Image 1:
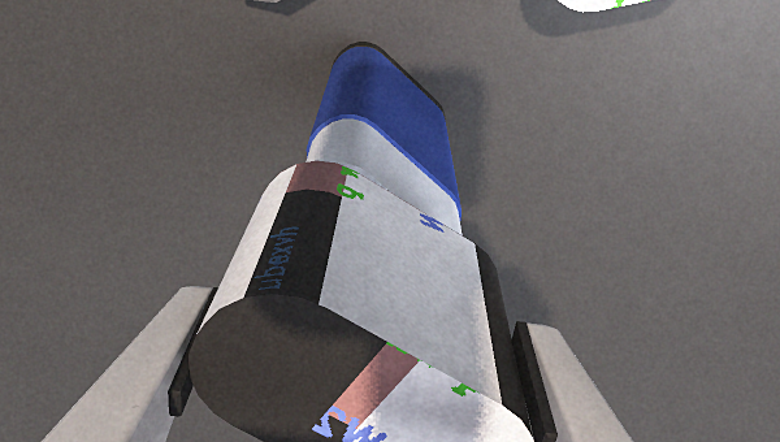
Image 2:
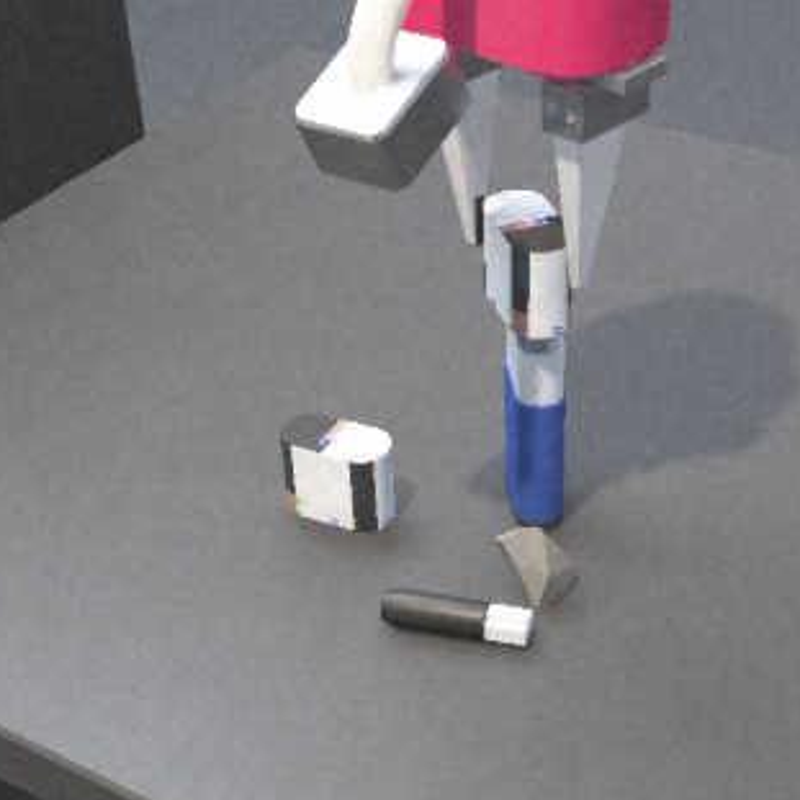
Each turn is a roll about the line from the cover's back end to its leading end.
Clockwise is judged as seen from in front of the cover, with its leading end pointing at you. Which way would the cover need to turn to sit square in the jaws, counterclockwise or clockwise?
clockwise
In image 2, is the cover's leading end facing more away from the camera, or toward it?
away
